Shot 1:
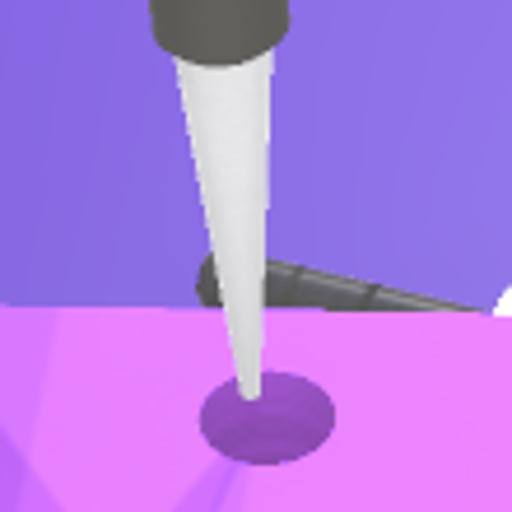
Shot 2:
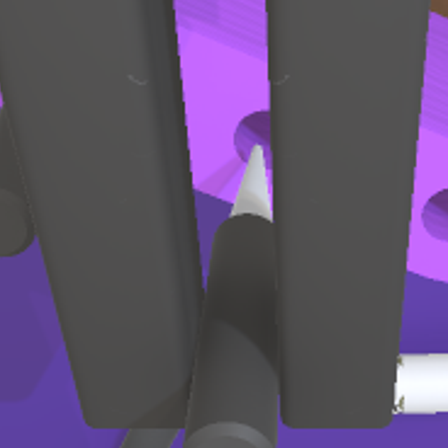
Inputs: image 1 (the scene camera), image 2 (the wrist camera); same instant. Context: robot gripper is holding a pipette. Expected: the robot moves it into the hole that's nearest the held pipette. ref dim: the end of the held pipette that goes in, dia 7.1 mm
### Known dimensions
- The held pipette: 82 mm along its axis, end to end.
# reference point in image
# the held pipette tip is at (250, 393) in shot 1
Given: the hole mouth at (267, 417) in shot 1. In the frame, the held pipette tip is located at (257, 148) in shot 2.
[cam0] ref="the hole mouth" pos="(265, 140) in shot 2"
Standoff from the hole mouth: 2.9 mm
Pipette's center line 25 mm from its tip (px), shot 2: (251, 219)
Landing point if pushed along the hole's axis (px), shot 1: (252, 421)
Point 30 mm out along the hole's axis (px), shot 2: (259, 238)
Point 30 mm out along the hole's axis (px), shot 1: (251, 108)
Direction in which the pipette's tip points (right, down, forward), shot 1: [0.05, 0.81, 0.59]
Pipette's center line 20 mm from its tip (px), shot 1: (233, 177)
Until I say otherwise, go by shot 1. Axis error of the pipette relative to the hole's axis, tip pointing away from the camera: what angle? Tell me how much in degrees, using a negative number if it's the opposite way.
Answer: -4
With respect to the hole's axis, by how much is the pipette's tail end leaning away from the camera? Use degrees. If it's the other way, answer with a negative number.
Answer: 4
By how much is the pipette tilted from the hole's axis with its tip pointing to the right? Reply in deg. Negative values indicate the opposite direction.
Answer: 1
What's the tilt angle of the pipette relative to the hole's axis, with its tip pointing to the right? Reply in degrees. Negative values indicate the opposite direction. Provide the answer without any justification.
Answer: 1
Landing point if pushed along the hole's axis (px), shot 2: (258, 140)
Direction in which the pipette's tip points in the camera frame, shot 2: [0.00, -0.60, 0.80]
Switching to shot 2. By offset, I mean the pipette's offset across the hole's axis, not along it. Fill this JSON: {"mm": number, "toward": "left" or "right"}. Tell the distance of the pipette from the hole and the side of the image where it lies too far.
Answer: {"mm": 1.2, "toward": "left"}
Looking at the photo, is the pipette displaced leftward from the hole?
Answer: Yes
